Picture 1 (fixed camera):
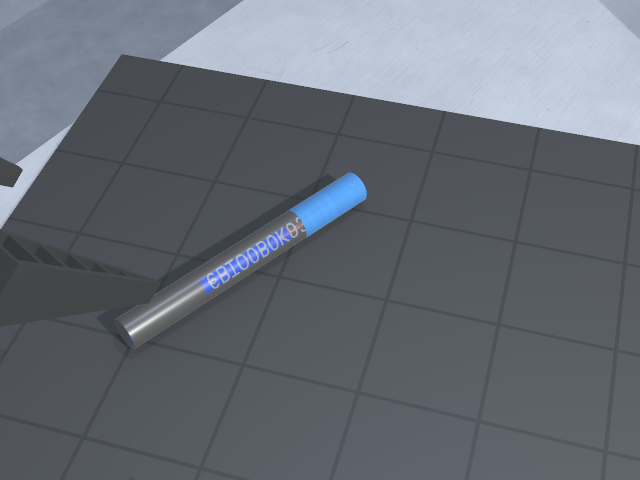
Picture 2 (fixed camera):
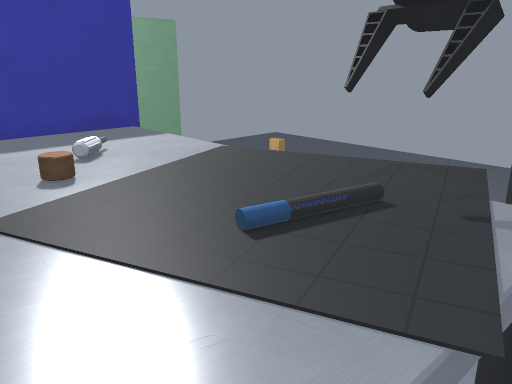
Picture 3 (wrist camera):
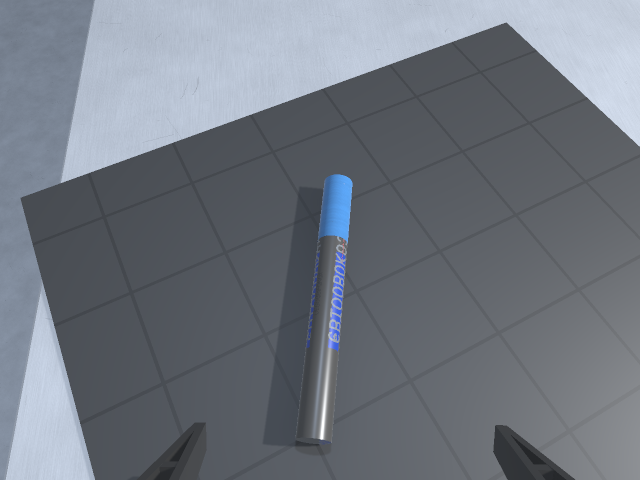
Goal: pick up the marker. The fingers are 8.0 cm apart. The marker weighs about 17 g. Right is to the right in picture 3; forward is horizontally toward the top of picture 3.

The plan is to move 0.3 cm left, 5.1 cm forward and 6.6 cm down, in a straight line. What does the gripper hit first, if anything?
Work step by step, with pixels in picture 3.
Path of the gripper's tip: [350, 437] to [330, 338]
Height above the table: 9.4 cm to 2.7 cm
Nothing is in the way.
Answer: Nothing

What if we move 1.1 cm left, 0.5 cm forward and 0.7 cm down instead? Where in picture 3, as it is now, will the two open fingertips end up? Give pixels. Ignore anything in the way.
[175, 420] and [447, 422]

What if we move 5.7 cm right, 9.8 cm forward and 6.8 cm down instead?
[370, 247] and [532, 249]

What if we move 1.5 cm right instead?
[260, 436] and [548, 438]

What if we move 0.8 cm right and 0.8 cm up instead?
[231, 431] and [533, 434]

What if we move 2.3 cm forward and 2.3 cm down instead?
[226, 374] and [460, 377]

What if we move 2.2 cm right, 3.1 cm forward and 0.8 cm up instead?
[287, 319] and [556, 321]

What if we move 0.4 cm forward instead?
[209, 419] and [492, 422]
